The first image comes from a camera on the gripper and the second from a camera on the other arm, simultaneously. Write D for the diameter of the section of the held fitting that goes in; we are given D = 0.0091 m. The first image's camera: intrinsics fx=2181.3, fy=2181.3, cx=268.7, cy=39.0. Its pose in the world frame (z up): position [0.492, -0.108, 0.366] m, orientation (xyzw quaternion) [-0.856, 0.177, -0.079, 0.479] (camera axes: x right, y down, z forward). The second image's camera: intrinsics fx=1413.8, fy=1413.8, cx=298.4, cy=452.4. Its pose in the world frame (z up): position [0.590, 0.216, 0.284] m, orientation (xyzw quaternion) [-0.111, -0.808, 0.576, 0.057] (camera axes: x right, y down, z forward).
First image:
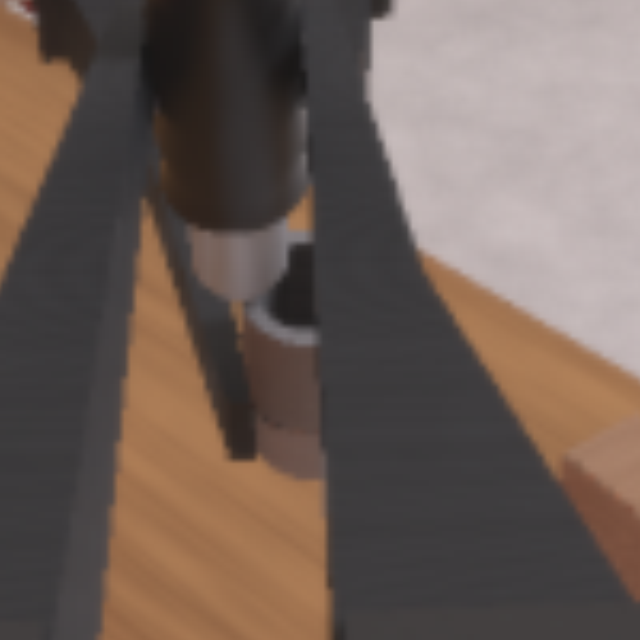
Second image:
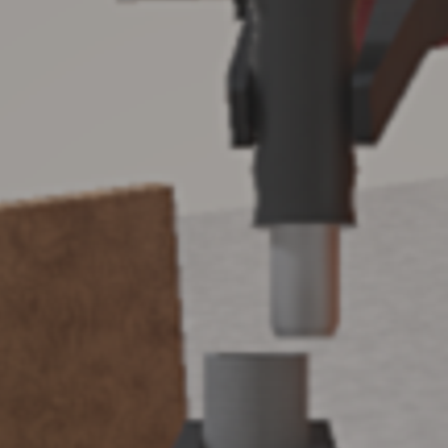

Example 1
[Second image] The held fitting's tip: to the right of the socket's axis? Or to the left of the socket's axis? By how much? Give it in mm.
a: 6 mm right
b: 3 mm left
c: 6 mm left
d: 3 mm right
a

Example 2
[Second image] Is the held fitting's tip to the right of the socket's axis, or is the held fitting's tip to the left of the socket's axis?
right

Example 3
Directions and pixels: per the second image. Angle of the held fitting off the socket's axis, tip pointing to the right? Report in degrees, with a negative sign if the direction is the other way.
0

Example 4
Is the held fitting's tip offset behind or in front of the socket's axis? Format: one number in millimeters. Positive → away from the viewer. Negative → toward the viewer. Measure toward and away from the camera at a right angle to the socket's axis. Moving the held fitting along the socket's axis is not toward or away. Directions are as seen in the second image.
-2

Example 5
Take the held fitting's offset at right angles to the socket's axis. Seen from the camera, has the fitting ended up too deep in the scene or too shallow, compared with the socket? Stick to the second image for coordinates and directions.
Too shallow

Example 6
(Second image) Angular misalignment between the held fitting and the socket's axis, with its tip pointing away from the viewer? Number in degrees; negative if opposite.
0
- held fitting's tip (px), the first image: (241, 269)
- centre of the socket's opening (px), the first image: (309, 285)
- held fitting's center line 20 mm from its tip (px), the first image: (231, 131)
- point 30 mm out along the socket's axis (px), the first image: (302, 73)
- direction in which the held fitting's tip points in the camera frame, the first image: [0.03, 0.68, 0.73]
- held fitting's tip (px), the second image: (304, 337)
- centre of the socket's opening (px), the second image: (256, 353)
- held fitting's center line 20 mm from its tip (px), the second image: (304, 179)
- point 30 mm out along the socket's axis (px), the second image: (255, 116)
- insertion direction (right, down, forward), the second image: [0.00, 1.00, 0.08]
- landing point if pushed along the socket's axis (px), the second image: (304, 353)
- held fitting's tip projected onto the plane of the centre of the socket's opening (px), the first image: (241, 282)

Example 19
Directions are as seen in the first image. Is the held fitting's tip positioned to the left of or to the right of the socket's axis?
left

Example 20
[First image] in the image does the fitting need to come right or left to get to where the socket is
right
